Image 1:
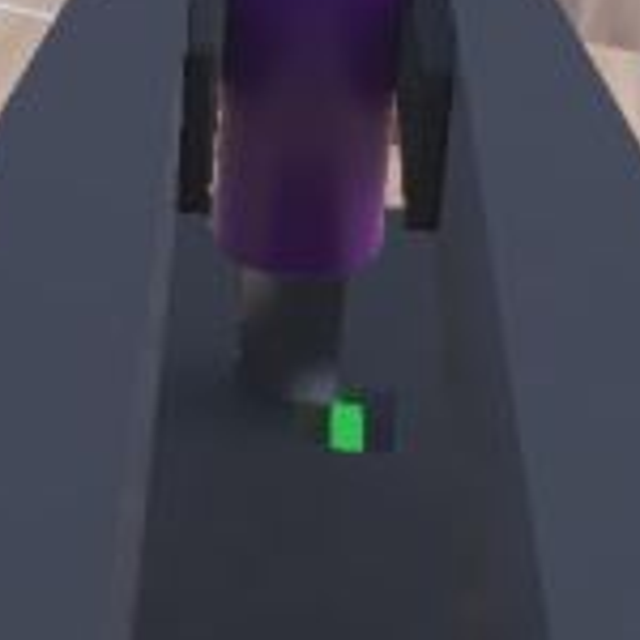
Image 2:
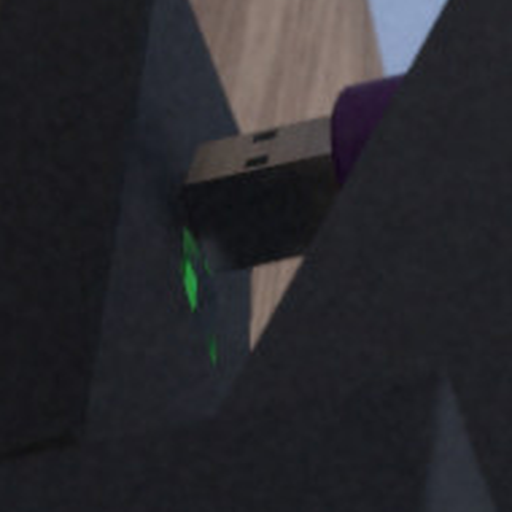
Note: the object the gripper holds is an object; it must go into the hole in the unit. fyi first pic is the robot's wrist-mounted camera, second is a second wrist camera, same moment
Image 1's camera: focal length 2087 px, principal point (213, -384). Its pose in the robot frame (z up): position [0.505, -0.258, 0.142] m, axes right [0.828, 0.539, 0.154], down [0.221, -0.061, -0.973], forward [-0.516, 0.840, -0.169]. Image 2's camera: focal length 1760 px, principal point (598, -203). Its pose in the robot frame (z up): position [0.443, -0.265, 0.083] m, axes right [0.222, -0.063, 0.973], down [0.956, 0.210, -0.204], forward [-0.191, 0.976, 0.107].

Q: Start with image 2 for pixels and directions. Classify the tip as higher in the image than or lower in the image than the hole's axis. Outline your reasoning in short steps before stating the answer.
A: Tip at (204, 205), hole at (200, 289)
Gap along the axis ≈ 1.8 mm
Pushed straight in, it lands at (181, 212)
Its miss has a component of 79.3 px up in the image
Scale that way ≈ 13.55 px/mm
Offset = 79.3 / 13.55 = 5.9 mm
=> Higher
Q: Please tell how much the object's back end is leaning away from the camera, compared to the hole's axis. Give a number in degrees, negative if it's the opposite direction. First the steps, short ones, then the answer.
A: If it were straight, the object would be seen about 79° from end-on
It's seen about 70° from end-on
Its back end leans 79 - 70 = 9° towards the camera, so its tip points away from the camera
=> -9
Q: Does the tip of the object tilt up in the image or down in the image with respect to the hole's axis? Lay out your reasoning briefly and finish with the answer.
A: Tip at (204, 205)
10 mm back along its center line: (330, 177)
If it were straight, that would be at (331, 164)
The difference has a component of 12.3 px down in the image
At about 13.41 px/mm, that's 12.3 / 13.41 = 0.9 mm
Its back end leans asin(0.9 / 10) = 5° that way, so its tip points up in the image
=> Up
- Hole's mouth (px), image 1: (348, 417)
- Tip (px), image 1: (285, 366)
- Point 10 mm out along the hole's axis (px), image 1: (357, 291)
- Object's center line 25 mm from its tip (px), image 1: (308, 78)
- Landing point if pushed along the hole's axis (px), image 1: (284, 388)
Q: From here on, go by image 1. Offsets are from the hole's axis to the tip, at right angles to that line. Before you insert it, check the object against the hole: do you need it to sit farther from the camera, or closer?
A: Closer
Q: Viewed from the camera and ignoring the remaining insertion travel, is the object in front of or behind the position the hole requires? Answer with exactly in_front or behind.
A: behind
